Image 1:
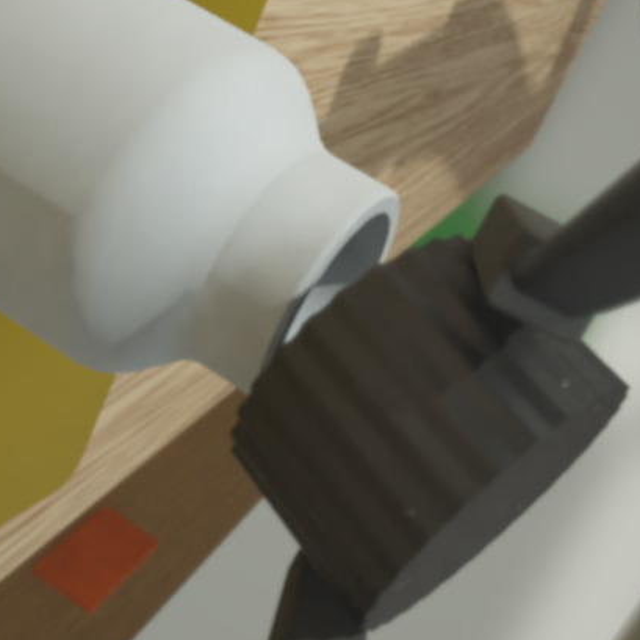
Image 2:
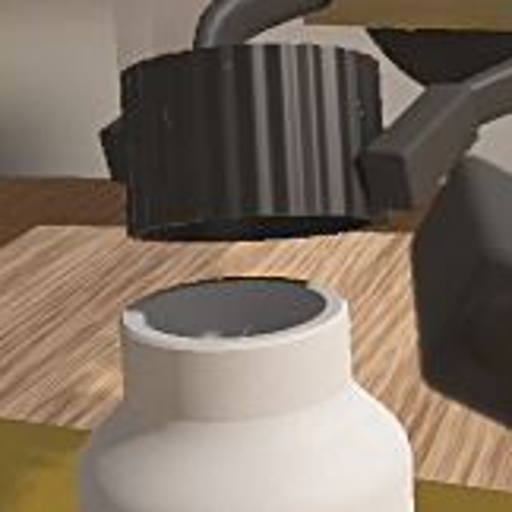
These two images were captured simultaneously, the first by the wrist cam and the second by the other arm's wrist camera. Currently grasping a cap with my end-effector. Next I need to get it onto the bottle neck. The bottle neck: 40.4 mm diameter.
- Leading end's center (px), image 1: (369,357)
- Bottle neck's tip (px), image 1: (335,301)
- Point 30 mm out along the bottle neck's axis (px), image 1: (495,398)
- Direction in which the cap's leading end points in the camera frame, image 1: [-0.63, -0.67, 0.39]
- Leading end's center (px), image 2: (258,229)
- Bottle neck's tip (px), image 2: (233,307)
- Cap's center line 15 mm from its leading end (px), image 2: (254,147)
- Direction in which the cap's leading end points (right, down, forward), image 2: [0.06, 0.99, -0.09]
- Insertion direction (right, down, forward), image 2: [0.04, 0.96, 0.26]
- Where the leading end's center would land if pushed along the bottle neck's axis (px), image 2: (262,289)
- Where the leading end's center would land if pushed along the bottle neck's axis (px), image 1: (306,318)

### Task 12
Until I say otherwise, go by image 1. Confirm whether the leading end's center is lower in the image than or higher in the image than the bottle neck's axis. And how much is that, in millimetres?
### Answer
Lower, 4.7 mm

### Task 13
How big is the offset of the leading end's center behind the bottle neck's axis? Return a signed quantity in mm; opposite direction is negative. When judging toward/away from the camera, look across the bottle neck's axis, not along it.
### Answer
-10.4

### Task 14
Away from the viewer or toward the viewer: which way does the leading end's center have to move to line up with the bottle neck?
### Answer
Away

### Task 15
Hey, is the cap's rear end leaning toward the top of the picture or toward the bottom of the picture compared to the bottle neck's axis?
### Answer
Down

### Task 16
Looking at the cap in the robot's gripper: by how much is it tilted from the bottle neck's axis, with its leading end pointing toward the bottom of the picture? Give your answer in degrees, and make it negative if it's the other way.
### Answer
-16

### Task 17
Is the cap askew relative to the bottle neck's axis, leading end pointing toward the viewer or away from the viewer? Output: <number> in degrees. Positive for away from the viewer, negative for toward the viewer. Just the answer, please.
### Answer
13

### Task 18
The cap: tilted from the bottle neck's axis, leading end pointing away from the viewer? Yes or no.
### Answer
Yes

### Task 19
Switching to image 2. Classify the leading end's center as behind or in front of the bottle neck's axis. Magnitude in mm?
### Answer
Behind, 10.1 mm

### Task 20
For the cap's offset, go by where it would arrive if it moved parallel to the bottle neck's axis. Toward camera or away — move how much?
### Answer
10.1 mm toward the camera.
